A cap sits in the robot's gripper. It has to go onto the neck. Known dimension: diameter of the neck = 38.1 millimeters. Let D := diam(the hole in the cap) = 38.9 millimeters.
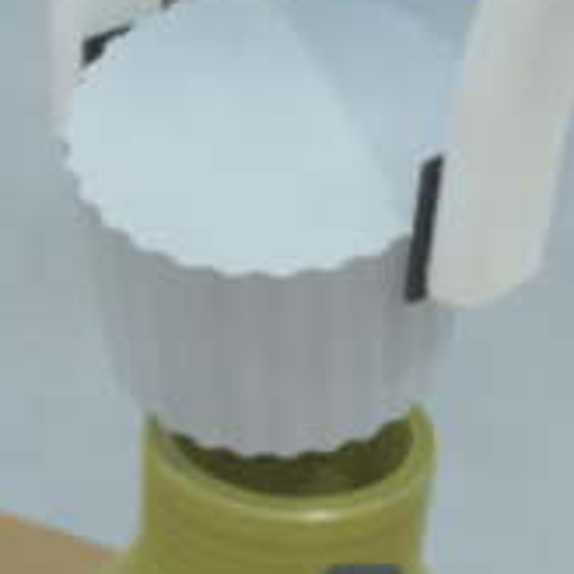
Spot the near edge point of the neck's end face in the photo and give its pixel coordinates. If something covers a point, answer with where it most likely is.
(284, 510)
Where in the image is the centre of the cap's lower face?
(277, 309)
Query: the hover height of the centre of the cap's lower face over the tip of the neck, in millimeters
15.5
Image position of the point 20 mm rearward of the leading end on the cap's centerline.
(273, 195)
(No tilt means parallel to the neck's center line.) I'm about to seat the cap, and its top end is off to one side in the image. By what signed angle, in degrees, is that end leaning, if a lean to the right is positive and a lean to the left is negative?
-4°
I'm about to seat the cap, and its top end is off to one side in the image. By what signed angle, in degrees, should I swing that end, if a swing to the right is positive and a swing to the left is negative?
4°
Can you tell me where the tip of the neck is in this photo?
(290, 426)
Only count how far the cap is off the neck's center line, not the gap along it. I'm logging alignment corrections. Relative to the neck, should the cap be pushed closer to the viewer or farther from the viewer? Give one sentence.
It should be pushed closer to the viewer.
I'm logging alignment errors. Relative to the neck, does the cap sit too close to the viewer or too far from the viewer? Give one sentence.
It sits too far from the viewer.
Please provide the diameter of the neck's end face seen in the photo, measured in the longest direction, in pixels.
285
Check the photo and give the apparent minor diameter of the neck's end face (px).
156
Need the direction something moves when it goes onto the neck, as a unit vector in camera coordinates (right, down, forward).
[-0.03, 0.82, 0.57]
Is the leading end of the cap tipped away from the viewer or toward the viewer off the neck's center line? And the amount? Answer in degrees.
22° away
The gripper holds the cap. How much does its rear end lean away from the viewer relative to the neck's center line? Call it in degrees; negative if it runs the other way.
-22
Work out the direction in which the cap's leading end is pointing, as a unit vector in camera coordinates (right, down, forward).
[0.07, 0.56, 0.83]
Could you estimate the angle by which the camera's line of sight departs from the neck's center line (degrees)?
57
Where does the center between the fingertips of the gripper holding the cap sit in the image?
(276, 210)
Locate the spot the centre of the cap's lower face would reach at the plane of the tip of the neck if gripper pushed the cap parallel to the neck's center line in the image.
(269, 413)
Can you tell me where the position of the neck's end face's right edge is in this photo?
(433, 437)
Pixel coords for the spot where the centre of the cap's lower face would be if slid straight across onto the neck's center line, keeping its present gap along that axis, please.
(300, 321)
